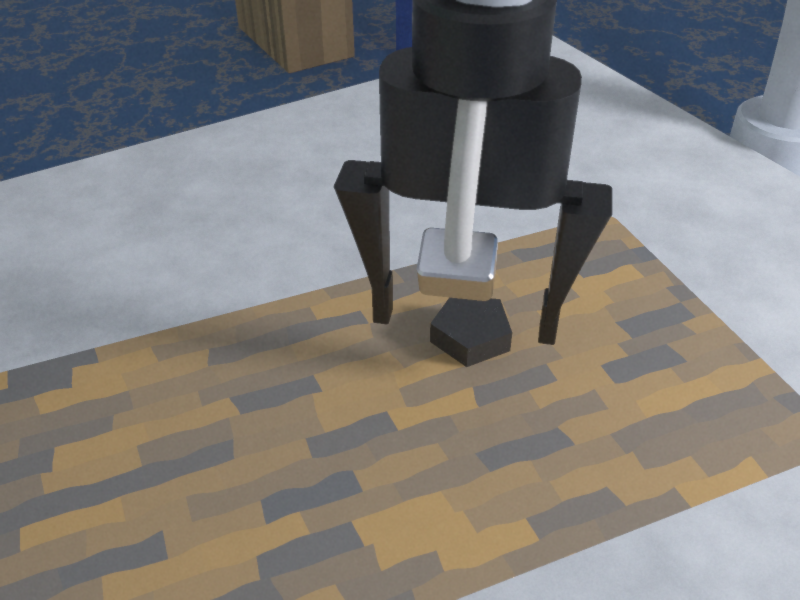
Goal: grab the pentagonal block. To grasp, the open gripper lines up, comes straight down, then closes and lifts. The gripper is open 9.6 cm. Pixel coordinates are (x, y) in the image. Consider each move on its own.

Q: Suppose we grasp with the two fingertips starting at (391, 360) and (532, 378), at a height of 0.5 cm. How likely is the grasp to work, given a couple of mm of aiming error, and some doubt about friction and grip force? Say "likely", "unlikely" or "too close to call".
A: unlikely

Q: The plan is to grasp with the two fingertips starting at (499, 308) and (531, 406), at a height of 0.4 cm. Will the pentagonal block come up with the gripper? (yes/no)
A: no

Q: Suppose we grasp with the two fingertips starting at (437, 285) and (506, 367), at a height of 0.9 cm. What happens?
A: It's held firmly, and lifts cleanly.
